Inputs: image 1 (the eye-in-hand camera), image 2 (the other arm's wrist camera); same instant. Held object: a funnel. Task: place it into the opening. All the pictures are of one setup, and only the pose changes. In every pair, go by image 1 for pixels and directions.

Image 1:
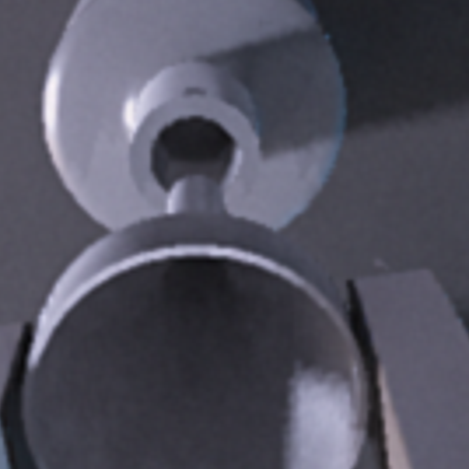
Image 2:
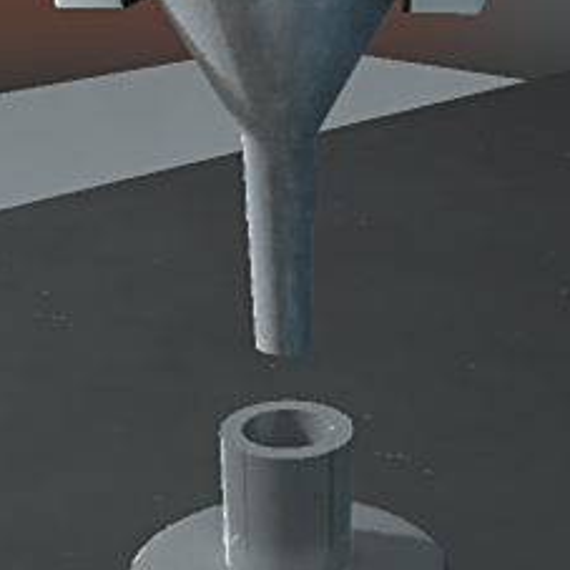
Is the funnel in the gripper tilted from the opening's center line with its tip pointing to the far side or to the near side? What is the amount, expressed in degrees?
0.0°
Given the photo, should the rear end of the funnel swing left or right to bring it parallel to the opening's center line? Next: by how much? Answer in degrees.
0.0°
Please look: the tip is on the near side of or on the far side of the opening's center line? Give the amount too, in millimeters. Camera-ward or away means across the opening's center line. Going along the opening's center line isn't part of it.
Far side, 1.9 mm
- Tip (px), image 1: (196, 201)

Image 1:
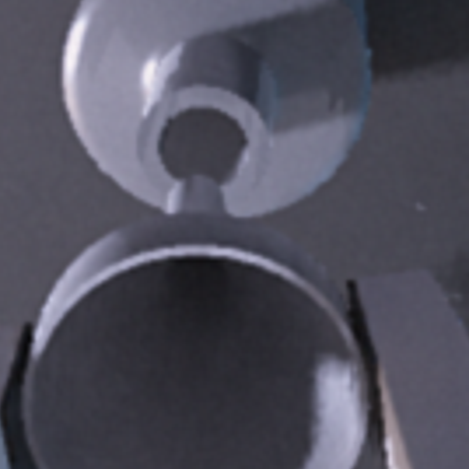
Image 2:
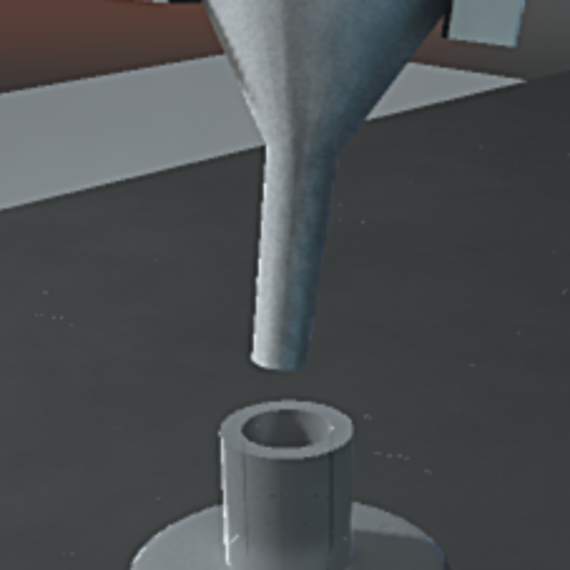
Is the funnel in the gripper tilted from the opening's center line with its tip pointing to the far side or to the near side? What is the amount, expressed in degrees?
Far side, 8.7°
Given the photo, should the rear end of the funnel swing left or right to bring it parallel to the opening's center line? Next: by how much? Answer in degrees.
Left, 3.5°
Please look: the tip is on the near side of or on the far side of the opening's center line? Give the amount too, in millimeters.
Far side, 2.8 mm
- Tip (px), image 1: (196, 201)
